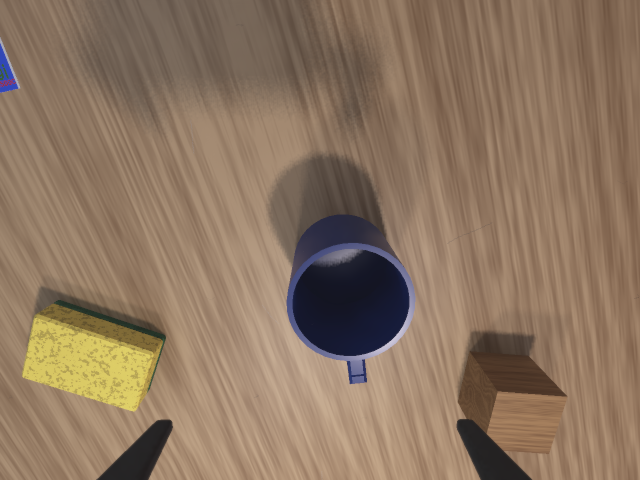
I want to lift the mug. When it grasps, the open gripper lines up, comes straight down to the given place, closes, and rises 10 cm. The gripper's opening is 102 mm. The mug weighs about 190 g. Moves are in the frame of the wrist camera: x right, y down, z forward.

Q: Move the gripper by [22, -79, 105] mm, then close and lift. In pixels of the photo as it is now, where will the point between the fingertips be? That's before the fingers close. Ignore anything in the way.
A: [351, 219]

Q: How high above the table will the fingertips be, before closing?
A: 50 mm

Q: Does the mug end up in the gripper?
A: No.
